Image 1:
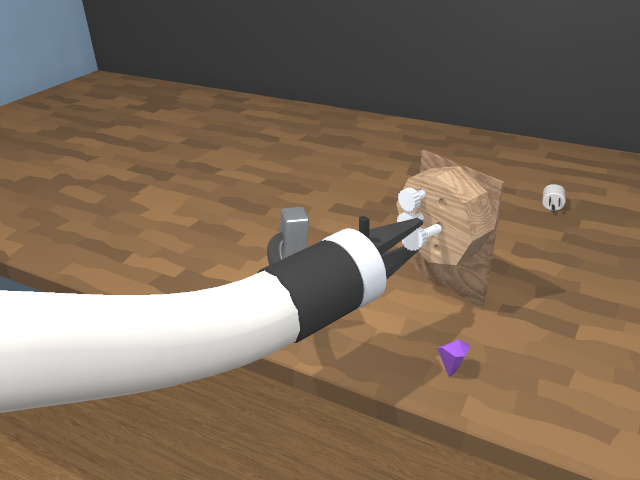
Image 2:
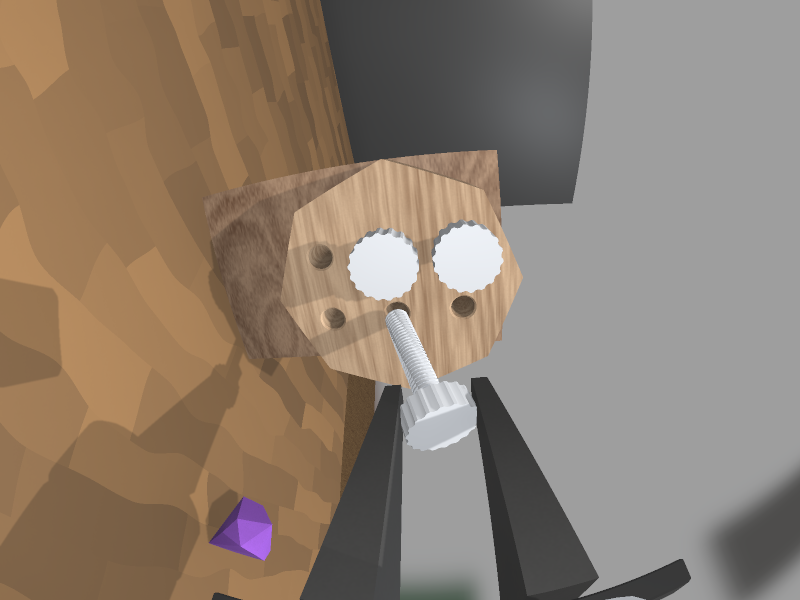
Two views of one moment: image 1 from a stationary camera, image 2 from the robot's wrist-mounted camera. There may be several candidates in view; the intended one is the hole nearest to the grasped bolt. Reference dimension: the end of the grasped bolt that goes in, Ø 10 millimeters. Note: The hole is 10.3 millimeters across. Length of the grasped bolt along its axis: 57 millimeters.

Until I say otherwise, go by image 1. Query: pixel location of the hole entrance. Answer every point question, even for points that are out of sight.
(439, 227)
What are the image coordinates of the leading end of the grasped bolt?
(437, 228)
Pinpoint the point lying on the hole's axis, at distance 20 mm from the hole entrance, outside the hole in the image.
(427, 233)
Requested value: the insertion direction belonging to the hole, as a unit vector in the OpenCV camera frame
[0.77, -0.36, 0.52]
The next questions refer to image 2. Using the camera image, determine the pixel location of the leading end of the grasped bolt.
(396, 318)
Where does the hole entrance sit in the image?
(396, 313)
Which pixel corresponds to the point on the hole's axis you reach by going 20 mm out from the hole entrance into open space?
(394, 337)
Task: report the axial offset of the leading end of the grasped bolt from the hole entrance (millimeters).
4 mm
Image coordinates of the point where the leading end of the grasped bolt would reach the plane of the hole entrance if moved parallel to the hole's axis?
(396, 313)
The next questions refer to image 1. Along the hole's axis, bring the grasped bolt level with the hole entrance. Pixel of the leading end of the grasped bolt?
(440, 227)
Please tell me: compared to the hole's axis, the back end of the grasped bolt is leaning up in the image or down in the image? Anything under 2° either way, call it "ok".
up
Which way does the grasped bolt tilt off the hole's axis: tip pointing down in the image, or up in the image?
down
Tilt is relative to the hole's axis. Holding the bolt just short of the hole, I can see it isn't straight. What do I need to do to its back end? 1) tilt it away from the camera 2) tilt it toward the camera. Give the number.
1
